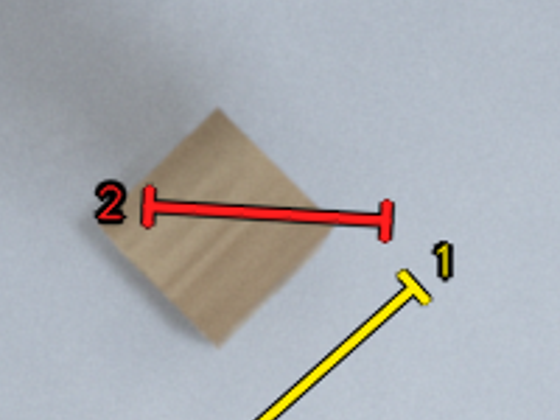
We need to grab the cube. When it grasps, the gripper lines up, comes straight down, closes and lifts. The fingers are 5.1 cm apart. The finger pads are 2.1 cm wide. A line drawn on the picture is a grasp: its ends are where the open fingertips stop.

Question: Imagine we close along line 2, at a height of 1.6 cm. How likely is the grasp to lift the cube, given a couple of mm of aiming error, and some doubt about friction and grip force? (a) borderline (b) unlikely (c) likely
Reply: b
